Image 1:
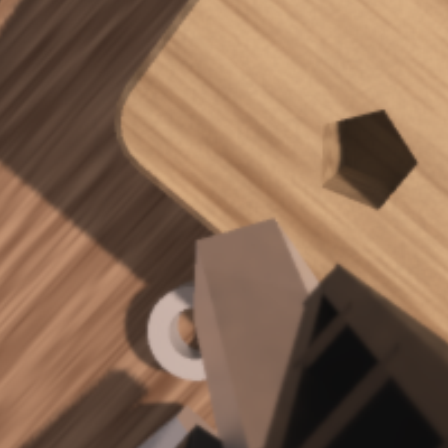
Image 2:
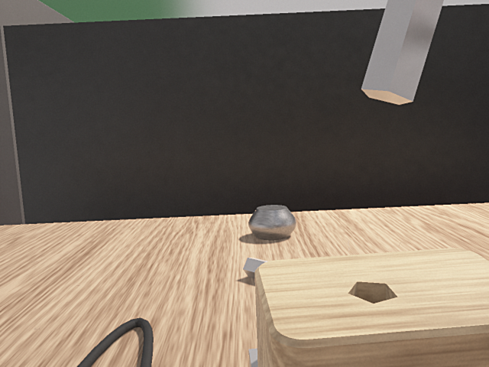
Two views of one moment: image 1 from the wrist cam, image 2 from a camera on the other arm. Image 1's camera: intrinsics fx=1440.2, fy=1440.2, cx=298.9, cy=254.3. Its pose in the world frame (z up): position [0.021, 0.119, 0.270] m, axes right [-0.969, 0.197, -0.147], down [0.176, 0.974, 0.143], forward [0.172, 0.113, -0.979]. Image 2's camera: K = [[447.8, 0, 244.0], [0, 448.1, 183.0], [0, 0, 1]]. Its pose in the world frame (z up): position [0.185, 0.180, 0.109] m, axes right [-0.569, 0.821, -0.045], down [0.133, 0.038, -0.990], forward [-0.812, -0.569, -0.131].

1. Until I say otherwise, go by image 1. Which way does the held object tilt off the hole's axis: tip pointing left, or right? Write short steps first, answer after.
Tip at (250, 279)
20 mm back along its center line: (272, 345)
If it were straight, that would be at (200, 328)
The difference has a component of 69.0 px right
At about 9.91 px/mm, that's 69.0 / 9.91 = 7.0 mm
Its tail end leans asin(7.0 / 20) = 20° that way, so its tip points left
Final answer: Left
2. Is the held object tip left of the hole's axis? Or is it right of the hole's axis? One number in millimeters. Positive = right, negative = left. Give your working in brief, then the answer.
Tip at (250, 279), hole at (364, 159)
Gap along the axis ≈ 62.8 mm
Pushed straight in, it lands at (351, 181)
Its miss has a component of 13.6 px left
Scale that way ≈ 6.48 px/mm
Offset = 13.6 / 6.48 = 2.1 mm
Final answer: -2.1
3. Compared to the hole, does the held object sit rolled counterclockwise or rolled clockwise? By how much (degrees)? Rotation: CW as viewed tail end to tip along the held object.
1° clockwise
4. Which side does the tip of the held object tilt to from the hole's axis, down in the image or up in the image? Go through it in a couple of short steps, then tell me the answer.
Tip at (250, 279)
20 mm back along its center line: (272, 345)
If it were straight, that would be at (200, 328)
The difference has a component of 16.8 px down in the image
At about 9.82 px/mm, that's 16.8 / 9.82 = 1.7 mm
Its tail end leans asin(1.7 / 20) = 5° that way, so its tip points up in the image
Final answer: Up
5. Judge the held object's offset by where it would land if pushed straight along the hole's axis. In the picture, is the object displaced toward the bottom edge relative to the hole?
Yes
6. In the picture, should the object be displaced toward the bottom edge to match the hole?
No
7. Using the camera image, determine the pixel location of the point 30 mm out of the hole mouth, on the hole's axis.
(326, 195)
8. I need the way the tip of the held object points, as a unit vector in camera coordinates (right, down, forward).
[-0.14, -0.31, 0.94]
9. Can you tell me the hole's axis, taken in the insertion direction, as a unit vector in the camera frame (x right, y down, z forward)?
[0.21, -0.22, 0.95]
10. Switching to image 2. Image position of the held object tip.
(385, 96)
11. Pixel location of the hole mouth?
(372, 291)
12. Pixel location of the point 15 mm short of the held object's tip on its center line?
(401, 45)
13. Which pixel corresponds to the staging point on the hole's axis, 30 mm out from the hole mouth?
(375, 203)
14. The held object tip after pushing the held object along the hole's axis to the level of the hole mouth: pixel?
(378, 297)
